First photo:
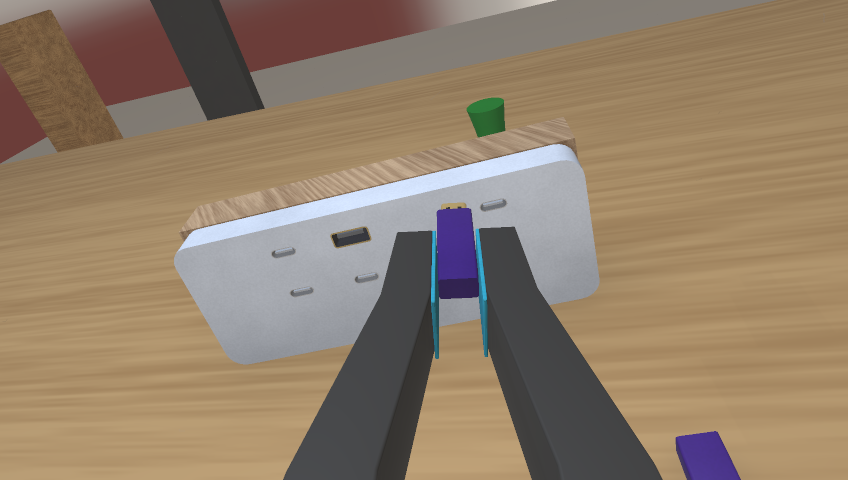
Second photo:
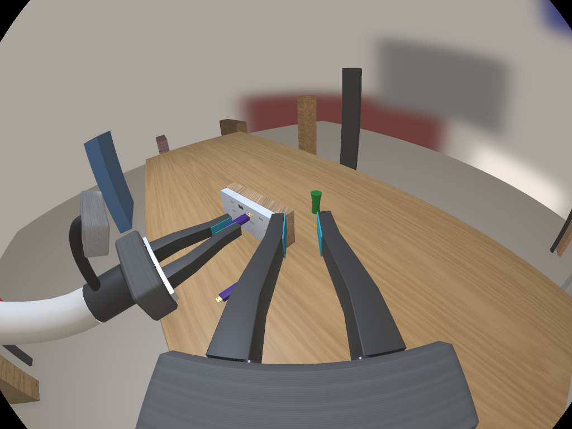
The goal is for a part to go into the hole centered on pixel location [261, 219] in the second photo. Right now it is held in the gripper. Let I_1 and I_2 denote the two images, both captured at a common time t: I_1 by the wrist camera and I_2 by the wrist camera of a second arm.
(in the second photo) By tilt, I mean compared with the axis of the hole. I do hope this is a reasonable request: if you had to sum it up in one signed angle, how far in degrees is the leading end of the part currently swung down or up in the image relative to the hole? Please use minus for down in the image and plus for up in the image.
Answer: +2°
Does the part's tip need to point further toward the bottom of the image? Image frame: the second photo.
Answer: Yes
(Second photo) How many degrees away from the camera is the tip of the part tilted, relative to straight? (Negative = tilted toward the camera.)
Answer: -2°
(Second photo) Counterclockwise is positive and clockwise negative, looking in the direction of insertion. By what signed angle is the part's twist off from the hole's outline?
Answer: -11°
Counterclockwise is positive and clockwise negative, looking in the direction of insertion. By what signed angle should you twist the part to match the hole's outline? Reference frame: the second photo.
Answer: +11°
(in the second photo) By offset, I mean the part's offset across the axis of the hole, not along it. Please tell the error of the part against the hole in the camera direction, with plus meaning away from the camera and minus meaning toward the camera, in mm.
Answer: +5.4 mm
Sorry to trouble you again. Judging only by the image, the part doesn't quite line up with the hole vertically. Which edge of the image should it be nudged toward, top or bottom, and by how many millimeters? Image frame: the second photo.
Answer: Bottom, 13.0 mm
